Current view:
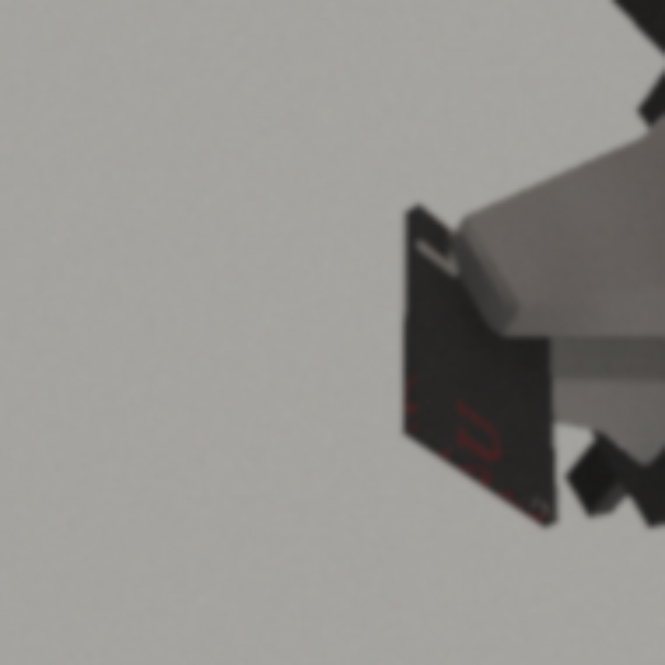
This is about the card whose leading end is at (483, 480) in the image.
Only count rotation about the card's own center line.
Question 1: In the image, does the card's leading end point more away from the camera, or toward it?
toward
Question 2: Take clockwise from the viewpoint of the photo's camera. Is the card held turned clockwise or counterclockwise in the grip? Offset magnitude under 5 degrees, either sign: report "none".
clockwise
